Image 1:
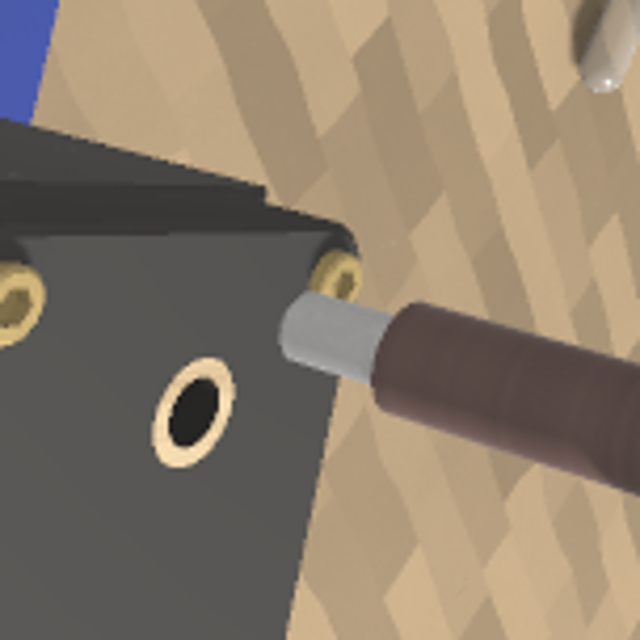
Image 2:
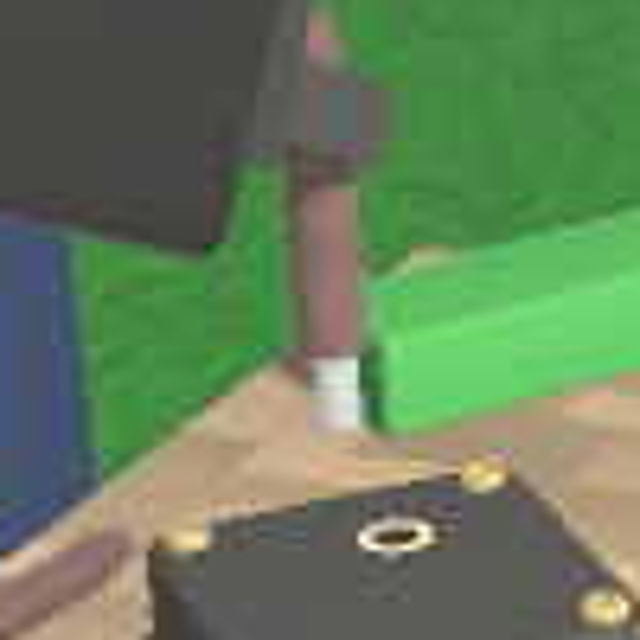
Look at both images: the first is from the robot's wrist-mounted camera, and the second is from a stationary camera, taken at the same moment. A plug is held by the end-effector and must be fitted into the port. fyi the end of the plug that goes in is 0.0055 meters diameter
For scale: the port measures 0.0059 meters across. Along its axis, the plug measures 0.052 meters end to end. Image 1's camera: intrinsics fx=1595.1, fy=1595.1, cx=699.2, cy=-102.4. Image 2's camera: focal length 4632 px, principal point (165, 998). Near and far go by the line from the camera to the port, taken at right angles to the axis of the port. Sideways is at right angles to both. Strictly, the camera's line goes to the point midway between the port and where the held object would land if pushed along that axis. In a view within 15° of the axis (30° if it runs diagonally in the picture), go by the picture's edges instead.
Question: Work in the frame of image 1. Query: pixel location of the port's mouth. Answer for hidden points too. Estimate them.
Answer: (194, 412)
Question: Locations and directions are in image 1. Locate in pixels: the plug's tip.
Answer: (296, 323)
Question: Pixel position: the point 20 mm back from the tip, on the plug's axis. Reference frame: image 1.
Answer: (504, 387)
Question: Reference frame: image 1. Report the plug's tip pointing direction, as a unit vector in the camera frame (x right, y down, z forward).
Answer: [-0.89, -0.12, 0.44]
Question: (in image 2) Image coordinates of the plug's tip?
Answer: (340, 430)
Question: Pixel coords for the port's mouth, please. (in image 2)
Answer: (395, 536)
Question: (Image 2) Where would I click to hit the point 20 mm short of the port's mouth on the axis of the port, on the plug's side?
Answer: (383, 382)
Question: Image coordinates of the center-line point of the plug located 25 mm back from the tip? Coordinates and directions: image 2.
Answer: (324, 236)
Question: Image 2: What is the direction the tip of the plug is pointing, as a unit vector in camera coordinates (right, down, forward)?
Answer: [0.10, 0.87, 0.49]
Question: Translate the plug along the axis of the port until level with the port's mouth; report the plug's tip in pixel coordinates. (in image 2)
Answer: (346, 510)
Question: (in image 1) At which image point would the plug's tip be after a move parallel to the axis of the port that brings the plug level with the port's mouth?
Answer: (196, 292)
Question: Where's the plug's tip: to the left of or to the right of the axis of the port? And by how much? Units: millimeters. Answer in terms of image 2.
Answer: 6 mm left
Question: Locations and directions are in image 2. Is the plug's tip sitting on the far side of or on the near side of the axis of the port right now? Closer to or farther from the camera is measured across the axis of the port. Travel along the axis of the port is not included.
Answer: far side
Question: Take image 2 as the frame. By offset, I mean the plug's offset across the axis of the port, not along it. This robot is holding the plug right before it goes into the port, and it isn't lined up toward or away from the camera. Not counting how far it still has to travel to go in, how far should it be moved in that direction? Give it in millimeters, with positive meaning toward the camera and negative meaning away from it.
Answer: +9 mm
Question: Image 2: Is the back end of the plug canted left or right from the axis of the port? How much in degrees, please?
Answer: 0 degrees
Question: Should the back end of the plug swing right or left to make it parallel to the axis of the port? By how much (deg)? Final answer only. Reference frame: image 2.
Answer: 0 degrees
